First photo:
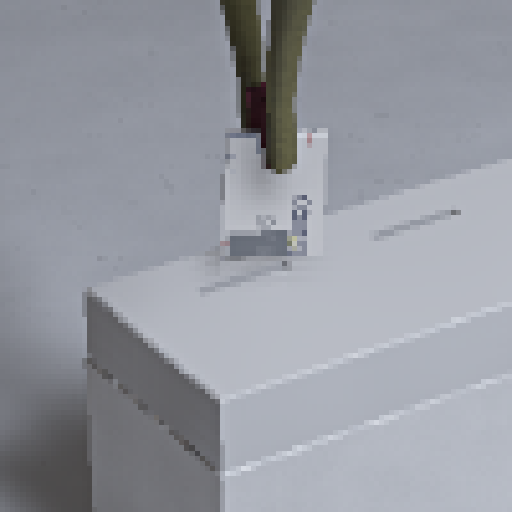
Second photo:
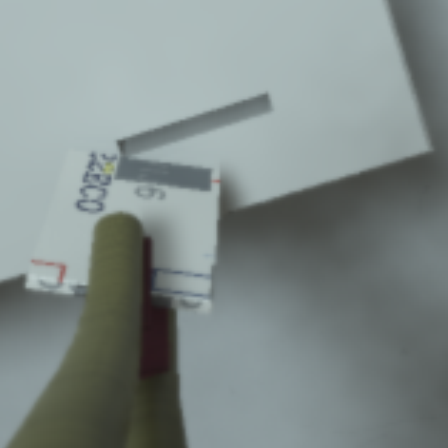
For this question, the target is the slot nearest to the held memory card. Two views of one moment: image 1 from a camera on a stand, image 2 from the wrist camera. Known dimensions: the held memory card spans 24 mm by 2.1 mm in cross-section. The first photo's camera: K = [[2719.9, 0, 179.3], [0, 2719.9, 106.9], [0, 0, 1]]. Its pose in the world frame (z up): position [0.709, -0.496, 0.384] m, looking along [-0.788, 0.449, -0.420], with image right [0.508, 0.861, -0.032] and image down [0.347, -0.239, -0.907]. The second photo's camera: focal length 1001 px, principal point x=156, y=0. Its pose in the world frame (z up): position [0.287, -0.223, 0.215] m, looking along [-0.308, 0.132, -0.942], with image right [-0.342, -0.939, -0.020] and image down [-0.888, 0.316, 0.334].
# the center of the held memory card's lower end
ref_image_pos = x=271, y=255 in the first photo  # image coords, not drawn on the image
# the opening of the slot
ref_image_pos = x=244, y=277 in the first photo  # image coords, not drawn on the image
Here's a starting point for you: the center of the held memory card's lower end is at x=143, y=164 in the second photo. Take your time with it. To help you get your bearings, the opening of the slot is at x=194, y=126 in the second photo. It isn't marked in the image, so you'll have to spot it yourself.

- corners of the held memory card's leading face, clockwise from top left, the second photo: x=69, y=149, x=220, y=169, x=218, y=180, x=68, y=160
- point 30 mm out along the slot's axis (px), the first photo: x=241, y=164
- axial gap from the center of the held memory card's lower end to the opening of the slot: 2 mm
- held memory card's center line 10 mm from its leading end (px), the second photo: x=137, y=200
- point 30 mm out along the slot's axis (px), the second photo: x=197, y=231

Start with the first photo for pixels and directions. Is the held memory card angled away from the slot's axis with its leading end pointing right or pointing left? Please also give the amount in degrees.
left, 3°

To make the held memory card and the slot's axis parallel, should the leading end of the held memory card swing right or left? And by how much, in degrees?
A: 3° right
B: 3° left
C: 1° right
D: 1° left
A

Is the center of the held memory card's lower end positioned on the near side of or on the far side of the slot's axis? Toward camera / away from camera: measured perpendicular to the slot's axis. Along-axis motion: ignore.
far side

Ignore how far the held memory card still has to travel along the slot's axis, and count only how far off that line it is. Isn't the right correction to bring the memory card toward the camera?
Yes
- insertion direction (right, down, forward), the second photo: [0.02, -0.33, 0.94]
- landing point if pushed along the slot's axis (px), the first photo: x=271, y=262
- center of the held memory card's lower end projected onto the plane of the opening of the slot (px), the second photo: x=144, y=159

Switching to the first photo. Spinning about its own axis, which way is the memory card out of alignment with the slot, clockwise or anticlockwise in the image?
It's out clockwise.

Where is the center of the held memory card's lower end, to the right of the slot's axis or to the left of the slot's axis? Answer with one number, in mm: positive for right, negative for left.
7

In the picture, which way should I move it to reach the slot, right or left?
left

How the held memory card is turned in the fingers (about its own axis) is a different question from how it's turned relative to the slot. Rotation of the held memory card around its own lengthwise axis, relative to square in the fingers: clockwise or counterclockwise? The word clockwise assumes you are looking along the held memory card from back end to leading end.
clockwise
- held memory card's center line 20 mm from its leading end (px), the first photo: x=274, y=179
